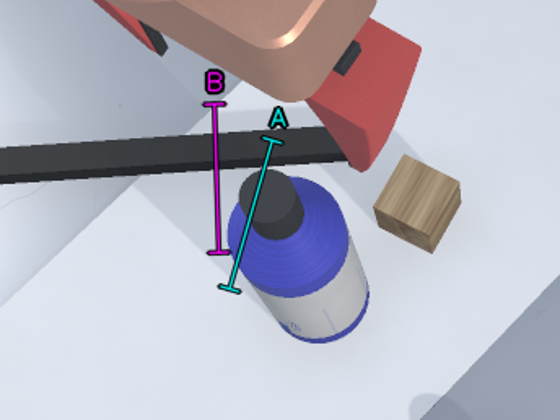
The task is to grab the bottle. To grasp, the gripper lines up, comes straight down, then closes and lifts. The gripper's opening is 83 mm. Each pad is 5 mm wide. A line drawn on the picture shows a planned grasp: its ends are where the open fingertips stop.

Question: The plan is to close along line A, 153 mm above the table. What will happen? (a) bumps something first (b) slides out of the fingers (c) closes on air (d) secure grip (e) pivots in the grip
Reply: b
